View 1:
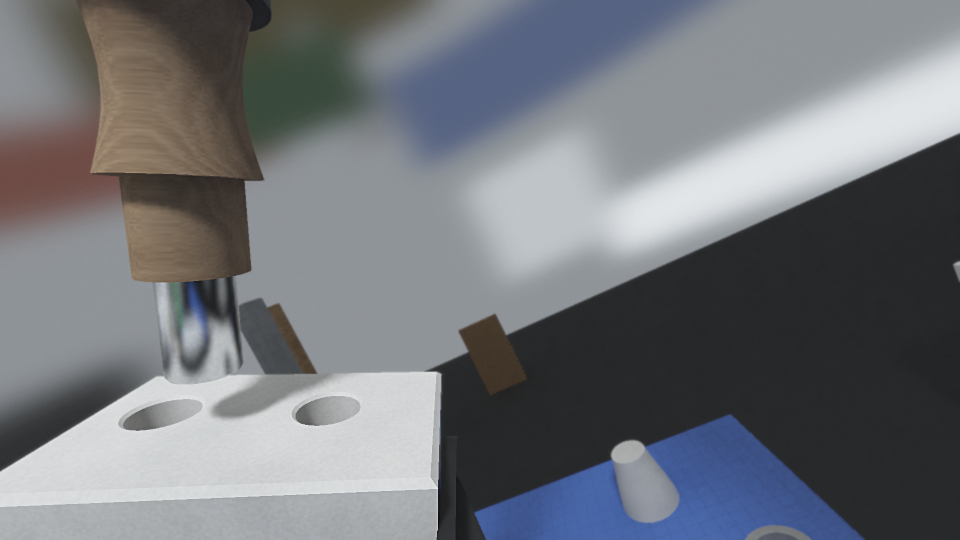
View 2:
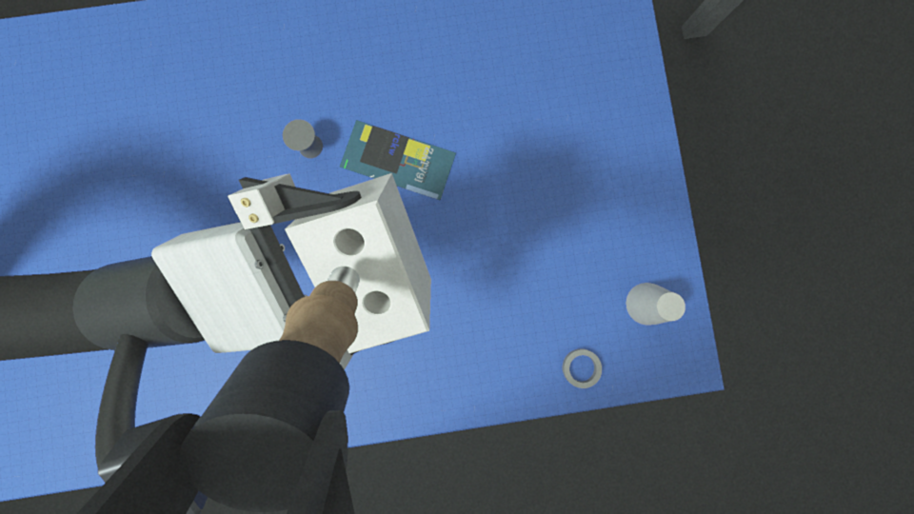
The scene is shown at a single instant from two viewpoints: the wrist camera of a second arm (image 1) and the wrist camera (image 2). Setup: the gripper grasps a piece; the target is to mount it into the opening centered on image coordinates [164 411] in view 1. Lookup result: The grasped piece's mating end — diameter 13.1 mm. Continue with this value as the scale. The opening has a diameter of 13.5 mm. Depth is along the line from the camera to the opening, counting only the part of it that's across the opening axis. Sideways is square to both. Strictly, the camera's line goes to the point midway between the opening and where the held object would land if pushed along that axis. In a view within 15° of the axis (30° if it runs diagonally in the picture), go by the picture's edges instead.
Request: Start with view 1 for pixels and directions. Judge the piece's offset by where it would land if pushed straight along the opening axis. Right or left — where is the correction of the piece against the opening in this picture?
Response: Left

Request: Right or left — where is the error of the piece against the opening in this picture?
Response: Right

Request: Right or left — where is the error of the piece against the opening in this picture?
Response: Right

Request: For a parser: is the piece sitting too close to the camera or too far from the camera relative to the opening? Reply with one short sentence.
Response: It is too close to the camera.
